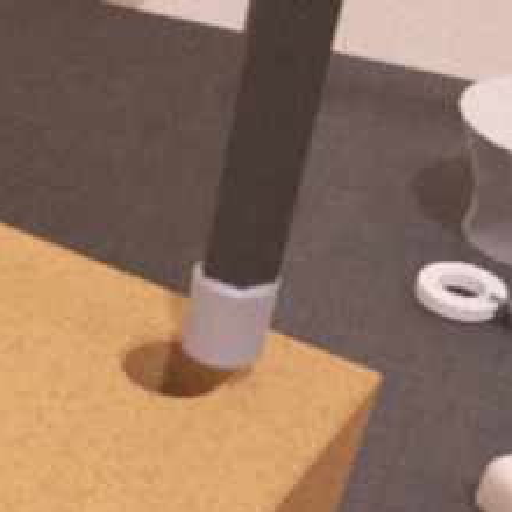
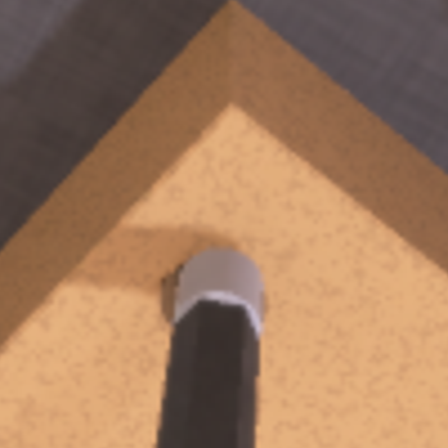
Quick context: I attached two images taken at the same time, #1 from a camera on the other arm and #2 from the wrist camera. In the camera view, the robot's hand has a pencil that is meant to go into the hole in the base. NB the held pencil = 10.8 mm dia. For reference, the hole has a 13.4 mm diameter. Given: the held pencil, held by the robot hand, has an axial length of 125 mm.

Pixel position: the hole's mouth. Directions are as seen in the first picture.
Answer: x=173, y=364
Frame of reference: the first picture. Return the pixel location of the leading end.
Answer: x=220, y=351
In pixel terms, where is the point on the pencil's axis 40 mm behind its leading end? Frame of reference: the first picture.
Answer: x=284, y=51
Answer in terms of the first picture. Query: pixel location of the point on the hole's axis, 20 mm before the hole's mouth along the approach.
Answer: x=199, y=233
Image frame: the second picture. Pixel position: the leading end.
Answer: x=221, y=280
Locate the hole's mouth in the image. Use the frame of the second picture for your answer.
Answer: x=210, y=304
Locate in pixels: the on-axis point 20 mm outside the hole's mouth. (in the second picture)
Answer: x=207, y=393
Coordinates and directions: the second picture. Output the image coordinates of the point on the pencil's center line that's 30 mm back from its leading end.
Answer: x=208, y=421
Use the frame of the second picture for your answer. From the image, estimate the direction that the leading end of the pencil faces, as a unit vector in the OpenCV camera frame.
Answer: [0.05, -0.49, 0.87]
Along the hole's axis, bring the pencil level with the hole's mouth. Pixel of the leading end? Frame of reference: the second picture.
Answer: x=221, y=268
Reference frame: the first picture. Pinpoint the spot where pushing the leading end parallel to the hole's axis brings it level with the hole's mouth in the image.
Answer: x=216, y=370
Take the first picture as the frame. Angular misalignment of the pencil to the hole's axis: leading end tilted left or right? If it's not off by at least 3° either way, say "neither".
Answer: neither
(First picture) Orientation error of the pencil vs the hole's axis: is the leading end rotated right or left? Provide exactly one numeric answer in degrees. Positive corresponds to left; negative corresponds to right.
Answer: -1
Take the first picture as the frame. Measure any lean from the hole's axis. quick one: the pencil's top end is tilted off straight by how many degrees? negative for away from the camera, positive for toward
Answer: -2°
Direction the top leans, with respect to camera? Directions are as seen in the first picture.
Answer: Away from the camera.
